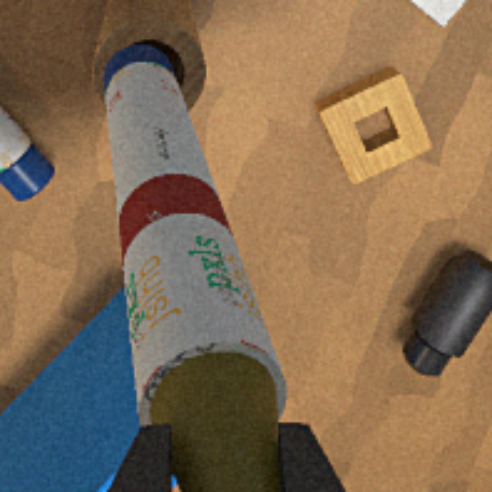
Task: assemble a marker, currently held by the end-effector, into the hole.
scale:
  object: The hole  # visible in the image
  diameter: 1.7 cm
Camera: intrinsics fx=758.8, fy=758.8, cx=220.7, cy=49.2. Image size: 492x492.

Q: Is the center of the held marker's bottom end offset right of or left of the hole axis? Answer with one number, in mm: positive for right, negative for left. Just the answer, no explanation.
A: -2.7

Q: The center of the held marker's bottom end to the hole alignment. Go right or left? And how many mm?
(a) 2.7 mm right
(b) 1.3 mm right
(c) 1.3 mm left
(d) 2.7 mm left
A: a

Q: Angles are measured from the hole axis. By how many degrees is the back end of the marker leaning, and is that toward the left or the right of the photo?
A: 5°, toward the right.

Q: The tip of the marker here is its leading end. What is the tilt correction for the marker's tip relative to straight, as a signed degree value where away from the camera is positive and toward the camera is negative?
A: +2°

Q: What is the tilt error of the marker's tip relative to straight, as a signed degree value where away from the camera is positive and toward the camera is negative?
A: -2°

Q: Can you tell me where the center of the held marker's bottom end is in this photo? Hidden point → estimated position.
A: [138, 76]

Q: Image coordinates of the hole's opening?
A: [149, 73]

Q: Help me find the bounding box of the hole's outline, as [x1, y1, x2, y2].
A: [114, 39, 184, 106]

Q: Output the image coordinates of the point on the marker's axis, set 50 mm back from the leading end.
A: [160, 173]

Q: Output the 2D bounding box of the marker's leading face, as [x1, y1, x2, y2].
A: [107, 47, 168, 104]

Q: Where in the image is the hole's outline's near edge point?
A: [150, 39]

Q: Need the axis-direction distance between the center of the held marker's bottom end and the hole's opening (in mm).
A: 1.8 mm

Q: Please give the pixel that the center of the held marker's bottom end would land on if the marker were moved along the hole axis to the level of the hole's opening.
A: [138, 73]

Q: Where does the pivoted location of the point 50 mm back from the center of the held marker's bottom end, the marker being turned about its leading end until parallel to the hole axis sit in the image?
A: [134, 163]
